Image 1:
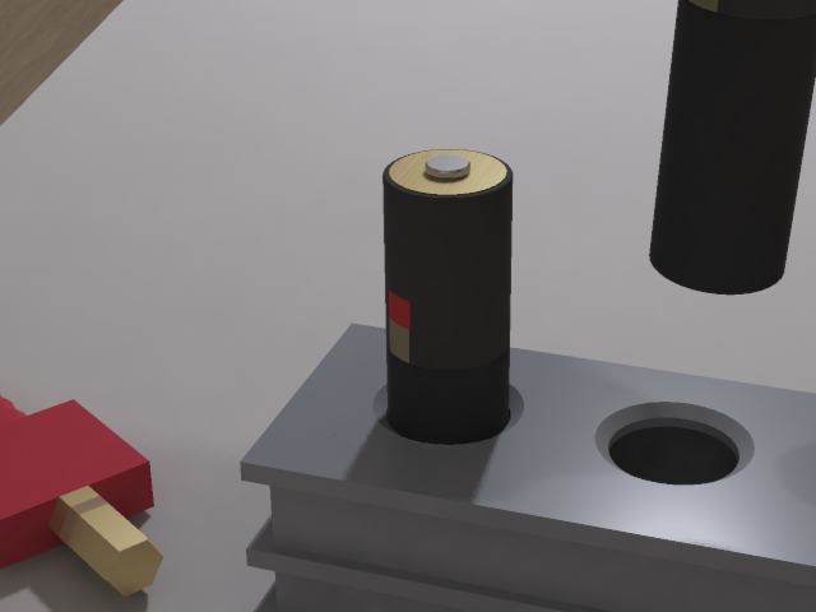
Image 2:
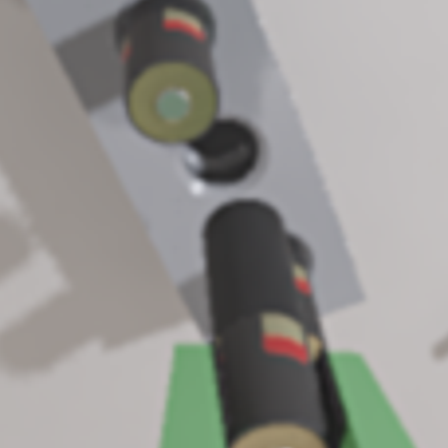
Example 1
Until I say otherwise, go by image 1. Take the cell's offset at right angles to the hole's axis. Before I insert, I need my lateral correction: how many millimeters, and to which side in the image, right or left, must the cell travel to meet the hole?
4 mm, left
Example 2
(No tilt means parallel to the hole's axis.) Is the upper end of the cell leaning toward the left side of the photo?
No
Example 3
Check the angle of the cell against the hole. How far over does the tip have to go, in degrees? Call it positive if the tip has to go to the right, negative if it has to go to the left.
+3°
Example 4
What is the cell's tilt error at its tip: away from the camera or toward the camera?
The tip is off by 2° away from the camera.
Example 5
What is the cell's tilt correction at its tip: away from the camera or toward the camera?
The tip needs 2° toward the camera.
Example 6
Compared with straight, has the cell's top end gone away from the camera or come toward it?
Toward
